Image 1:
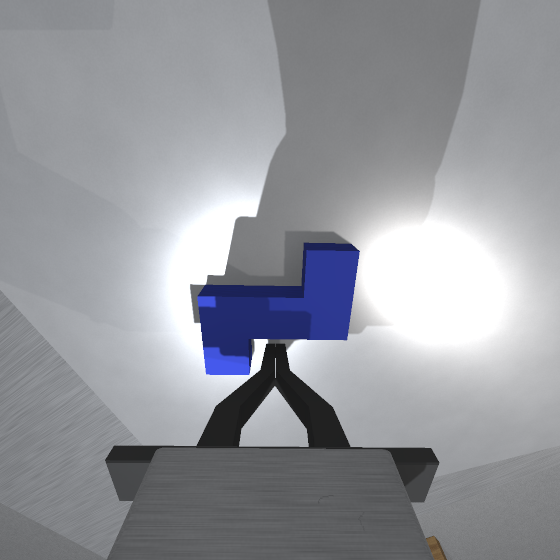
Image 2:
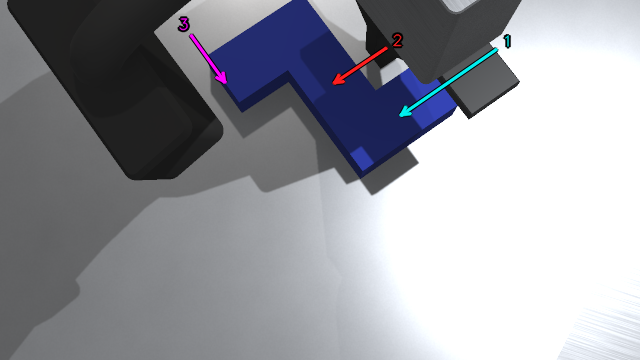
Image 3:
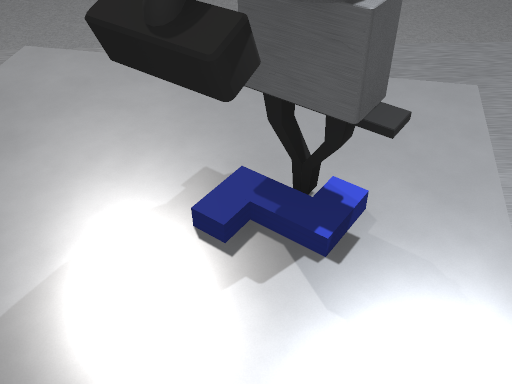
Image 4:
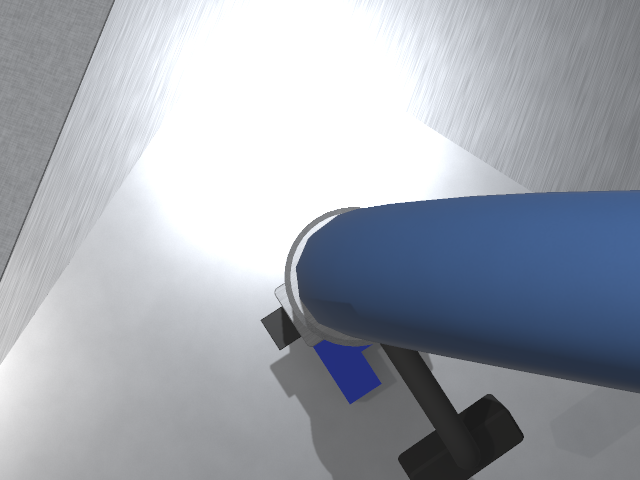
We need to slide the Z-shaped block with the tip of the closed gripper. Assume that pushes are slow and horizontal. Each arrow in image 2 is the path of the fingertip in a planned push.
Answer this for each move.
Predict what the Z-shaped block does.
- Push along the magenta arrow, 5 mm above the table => It slides, and turns counterclockwise by about 10° (seen from above).
